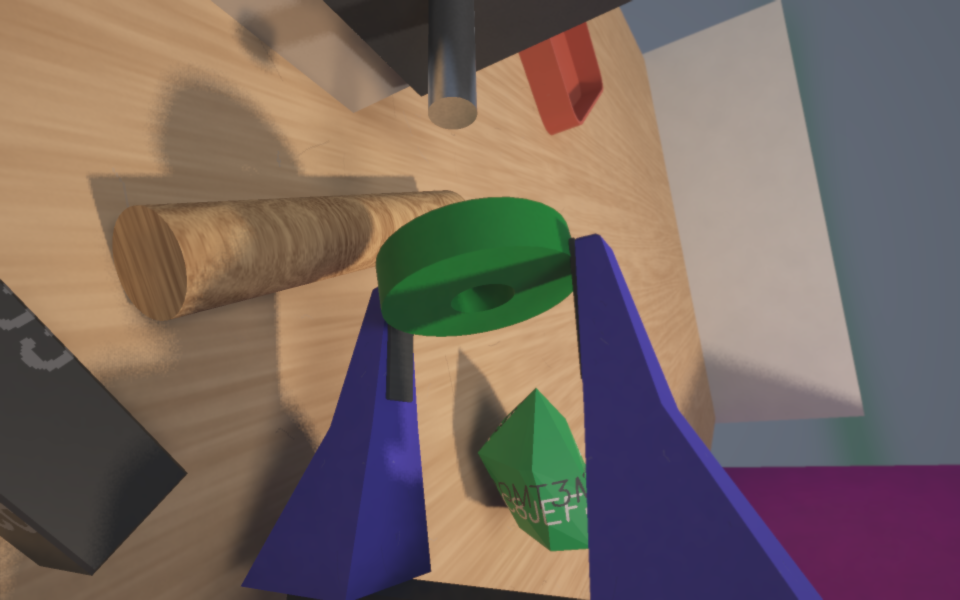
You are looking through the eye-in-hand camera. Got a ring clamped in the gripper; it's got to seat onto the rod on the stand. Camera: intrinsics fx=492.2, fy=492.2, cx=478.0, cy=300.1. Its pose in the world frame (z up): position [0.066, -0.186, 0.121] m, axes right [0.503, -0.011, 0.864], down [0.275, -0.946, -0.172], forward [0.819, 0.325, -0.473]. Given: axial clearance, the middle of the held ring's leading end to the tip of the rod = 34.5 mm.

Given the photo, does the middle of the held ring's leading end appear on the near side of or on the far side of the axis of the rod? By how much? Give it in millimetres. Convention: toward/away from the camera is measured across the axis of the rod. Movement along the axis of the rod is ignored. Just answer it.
0.1 mm to the far side

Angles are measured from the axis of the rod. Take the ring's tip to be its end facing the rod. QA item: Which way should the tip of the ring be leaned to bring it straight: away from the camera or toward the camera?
The tip should be leaned 6° toward the camera.

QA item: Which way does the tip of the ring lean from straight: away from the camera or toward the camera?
The tip leans 6° away from the camera.

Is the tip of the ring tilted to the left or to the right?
The tip is tilted to the left.

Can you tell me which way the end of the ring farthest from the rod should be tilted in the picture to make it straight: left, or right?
Left

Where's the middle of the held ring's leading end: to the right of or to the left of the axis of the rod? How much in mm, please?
3.9 mm right

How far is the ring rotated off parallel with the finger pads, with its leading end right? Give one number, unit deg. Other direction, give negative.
-11

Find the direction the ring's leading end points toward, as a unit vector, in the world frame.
[-0.03, 0.98, -0.20]

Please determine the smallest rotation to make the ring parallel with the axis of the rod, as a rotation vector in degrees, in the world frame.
[11, 0, 0]

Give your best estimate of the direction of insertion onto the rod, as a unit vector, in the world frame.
[-0.03, 1.00, 0.00]

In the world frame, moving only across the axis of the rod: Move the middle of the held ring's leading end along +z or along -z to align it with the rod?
-z
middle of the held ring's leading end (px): [473, 254]
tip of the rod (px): [452, 114]
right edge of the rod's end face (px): [477, 113]
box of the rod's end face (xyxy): [427, 96, 477, 129]
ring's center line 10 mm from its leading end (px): [482, 298]
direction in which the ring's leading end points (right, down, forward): [-0.19, -0.90, 0.39]
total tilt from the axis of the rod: 11 degrees
